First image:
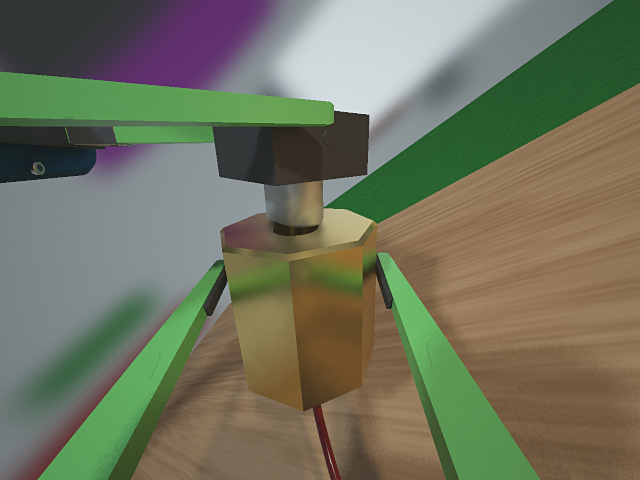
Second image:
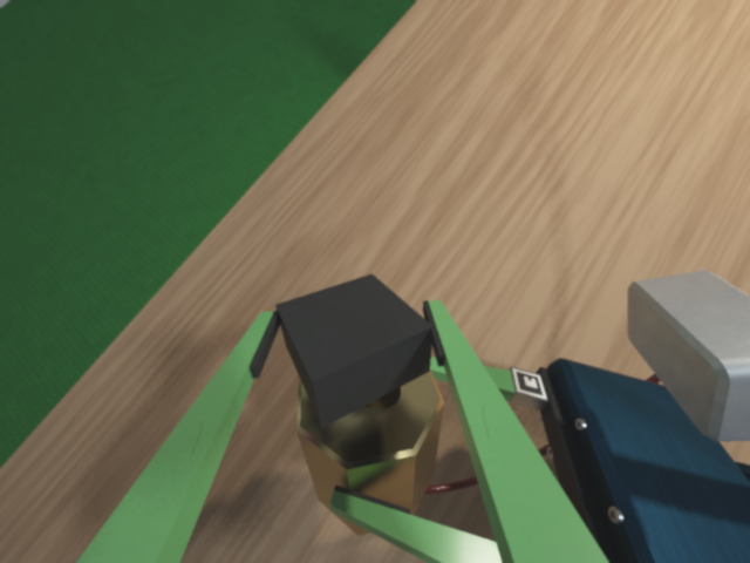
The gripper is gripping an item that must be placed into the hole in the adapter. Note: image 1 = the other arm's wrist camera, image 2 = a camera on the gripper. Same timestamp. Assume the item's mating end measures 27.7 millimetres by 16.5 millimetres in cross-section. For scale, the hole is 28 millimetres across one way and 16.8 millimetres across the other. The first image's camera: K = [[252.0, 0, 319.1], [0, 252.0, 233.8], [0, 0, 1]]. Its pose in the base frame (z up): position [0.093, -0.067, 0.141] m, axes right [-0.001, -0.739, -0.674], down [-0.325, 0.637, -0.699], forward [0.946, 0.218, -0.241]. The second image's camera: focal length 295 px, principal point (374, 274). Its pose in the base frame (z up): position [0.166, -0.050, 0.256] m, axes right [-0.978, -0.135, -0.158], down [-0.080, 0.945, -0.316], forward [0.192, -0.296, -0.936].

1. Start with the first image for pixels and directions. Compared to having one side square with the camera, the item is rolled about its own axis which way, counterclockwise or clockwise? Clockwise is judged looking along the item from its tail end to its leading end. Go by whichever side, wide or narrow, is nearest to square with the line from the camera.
counterclockwise
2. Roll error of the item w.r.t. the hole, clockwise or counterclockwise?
counterclockwise
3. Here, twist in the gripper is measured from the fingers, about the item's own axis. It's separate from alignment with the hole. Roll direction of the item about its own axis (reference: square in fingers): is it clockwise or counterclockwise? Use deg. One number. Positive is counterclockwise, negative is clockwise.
28
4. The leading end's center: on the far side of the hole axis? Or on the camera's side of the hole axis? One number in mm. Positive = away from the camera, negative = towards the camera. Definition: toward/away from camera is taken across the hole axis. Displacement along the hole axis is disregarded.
4.4
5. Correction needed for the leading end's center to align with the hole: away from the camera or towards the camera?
towards
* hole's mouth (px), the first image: (296, 224)
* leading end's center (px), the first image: (294, 219)
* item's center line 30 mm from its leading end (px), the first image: (290, 141)
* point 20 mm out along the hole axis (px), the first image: (292, 172)
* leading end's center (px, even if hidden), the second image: (356, 388)
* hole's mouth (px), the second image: (367, 388)
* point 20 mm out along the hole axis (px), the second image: (365, 354)
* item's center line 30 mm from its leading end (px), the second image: (350, 333)
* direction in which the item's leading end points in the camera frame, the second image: [0.04, 0.86, 0.51]
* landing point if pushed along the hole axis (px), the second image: (356, 389)
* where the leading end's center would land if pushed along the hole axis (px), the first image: (294, 221)
